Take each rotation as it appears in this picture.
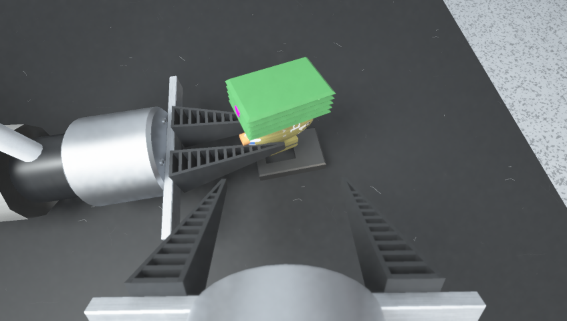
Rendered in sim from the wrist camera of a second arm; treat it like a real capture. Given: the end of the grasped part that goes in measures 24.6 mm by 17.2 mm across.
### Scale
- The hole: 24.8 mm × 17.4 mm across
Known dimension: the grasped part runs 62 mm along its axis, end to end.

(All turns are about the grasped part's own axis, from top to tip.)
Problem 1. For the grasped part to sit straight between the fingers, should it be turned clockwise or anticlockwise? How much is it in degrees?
16° clockwise
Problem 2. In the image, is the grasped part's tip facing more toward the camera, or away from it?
Away
